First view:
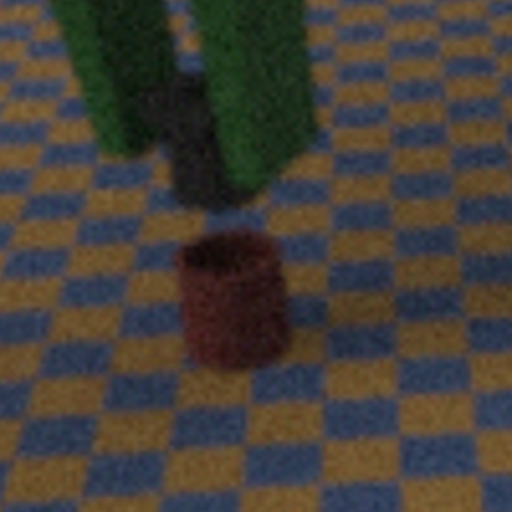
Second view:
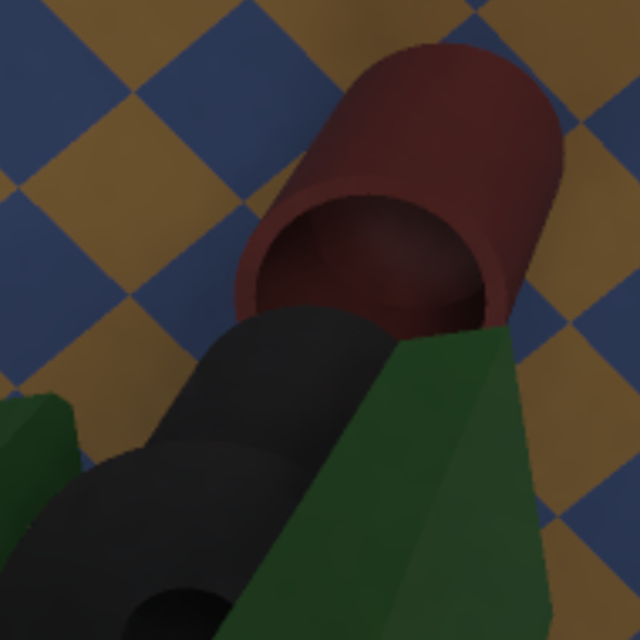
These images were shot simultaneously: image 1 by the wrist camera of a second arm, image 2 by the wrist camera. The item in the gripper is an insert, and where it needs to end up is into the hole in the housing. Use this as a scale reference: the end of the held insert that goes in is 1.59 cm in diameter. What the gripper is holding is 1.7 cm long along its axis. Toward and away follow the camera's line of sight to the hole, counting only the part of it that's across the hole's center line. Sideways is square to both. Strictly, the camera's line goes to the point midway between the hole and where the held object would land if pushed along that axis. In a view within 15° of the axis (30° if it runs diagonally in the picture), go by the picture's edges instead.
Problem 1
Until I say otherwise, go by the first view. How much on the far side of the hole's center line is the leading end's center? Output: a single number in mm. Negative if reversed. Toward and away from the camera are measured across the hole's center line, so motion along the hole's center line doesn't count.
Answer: 0.1
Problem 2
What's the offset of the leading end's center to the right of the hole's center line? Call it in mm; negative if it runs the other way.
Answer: -0.1
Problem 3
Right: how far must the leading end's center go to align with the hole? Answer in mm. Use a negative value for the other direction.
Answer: 0.1
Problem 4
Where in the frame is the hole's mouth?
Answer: (227, 253)
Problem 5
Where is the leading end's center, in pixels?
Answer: (219, 191)
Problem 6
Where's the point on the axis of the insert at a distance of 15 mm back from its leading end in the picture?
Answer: (207, 109)
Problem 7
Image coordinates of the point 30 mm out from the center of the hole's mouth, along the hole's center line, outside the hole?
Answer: (206, 90)
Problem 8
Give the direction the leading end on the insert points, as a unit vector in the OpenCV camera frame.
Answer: [0.03, 0.81, 0.59]
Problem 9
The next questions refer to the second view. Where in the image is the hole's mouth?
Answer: (370, 300)
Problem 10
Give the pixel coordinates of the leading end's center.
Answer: (310, 419)
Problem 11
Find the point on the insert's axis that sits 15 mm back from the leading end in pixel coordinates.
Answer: (208, 610)
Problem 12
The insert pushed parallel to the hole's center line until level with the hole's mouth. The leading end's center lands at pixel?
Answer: (372, 299)
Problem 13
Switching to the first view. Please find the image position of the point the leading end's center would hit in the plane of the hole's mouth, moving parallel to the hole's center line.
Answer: (227, 253)
